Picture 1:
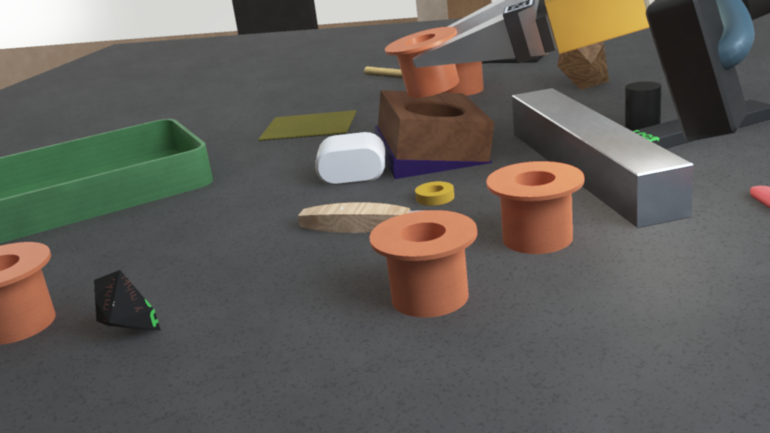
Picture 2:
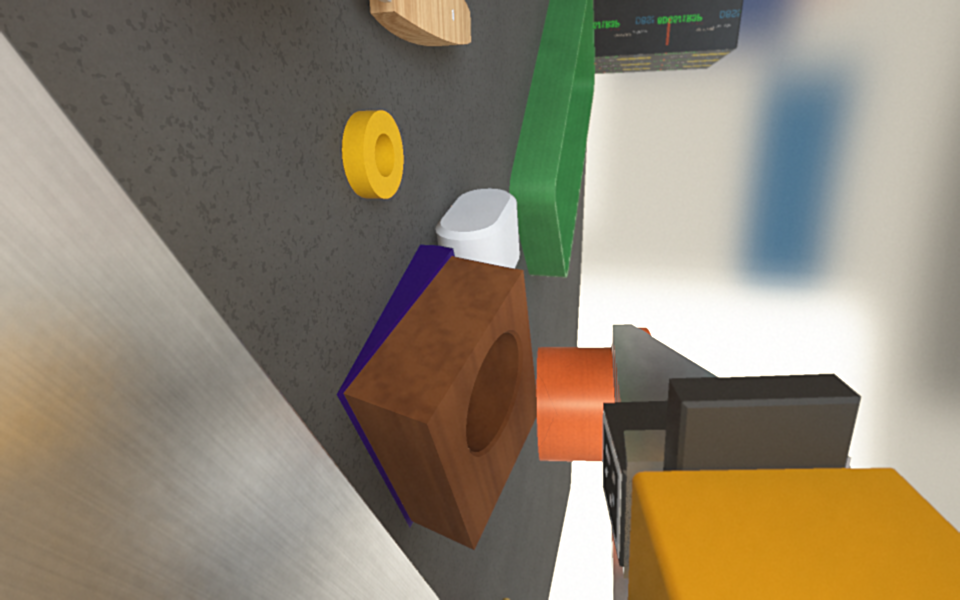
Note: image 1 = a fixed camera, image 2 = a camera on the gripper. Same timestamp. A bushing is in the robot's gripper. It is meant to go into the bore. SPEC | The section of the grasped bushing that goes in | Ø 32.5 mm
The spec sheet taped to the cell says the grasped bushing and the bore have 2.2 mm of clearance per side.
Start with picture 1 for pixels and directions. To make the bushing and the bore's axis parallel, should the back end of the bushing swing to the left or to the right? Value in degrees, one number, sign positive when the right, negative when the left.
20.3
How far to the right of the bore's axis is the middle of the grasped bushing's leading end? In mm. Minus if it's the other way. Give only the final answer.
-1.7
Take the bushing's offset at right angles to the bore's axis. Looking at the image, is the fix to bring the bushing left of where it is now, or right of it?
The fix is to bring it right.
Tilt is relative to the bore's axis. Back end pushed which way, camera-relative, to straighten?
Away from the camera.
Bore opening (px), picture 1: [434, 108]
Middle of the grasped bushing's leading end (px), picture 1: [433, 87]
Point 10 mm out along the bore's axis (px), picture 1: [435, 92]
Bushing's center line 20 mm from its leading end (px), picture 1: [424, 56]
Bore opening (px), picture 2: [497, 392]
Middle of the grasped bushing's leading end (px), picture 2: [539, 402]
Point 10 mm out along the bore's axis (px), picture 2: [527, 402]
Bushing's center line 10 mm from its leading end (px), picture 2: [574, 402]
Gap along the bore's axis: 13.0 mm
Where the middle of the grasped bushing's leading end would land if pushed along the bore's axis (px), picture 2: [499, 390]
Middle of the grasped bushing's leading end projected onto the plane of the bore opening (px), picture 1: [431, 108]
